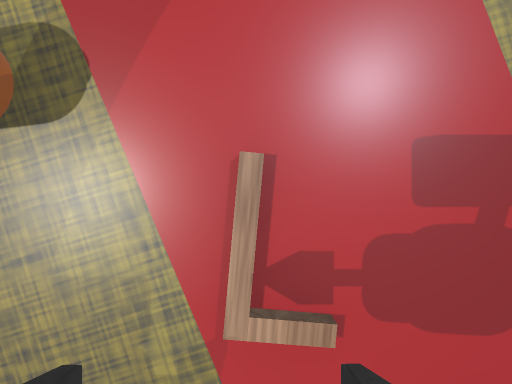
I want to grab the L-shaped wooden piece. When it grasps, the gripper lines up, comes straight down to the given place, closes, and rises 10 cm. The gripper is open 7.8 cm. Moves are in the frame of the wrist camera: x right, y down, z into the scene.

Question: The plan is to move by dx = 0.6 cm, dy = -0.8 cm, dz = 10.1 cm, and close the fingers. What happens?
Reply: The fingers miss it, and close on air.

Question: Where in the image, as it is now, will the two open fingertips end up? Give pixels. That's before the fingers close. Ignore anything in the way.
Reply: (176, 276) and (310, 277)

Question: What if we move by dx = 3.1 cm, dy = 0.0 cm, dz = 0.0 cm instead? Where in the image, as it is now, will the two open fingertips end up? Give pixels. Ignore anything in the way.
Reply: (185, 381) and (442, 380)

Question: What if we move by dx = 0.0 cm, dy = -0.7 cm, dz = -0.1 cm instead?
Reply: (81, 360) and (341, 359)
